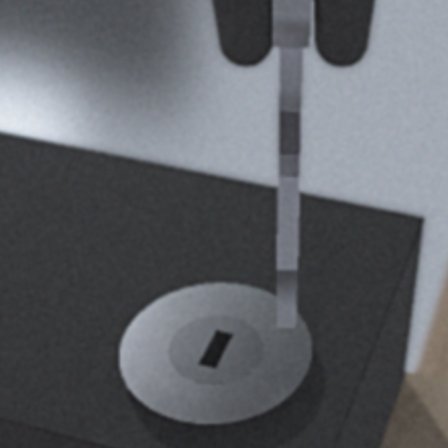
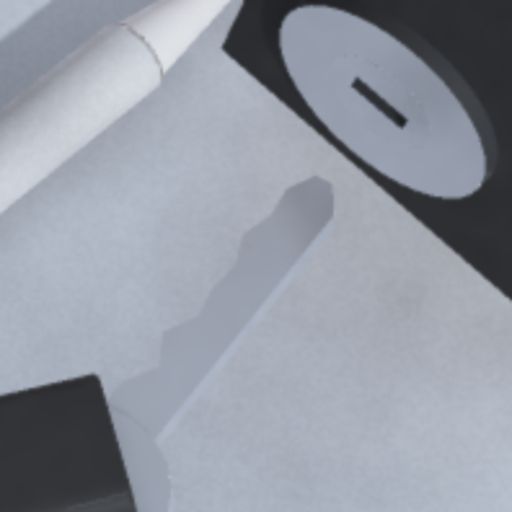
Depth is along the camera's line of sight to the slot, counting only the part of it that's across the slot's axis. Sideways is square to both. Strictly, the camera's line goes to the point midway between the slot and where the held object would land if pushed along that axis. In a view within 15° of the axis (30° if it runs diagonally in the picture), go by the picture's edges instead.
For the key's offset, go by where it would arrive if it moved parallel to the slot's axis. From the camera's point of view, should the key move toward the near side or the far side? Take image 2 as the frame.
Toward the near side.

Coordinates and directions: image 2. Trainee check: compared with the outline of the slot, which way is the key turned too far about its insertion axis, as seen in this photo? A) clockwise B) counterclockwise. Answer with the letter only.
B

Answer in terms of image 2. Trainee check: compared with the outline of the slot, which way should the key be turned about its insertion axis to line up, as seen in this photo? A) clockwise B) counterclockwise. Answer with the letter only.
A

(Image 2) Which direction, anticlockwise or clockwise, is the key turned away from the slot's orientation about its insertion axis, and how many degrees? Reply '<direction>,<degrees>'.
anticlockwise,19

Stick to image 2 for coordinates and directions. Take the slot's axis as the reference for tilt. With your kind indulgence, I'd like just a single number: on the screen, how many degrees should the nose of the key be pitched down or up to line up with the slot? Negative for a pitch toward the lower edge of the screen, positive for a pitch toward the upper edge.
-6°

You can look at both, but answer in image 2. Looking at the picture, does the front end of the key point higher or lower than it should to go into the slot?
higher

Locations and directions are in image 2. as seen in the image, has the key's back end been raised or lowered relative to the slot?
it's been lowered.

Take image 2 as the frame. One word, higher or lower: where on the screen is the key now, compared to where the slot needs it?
lower

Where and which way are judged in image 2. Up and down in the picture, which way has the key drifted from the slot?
Down

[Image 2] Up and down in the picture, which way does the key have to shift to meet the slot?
Up
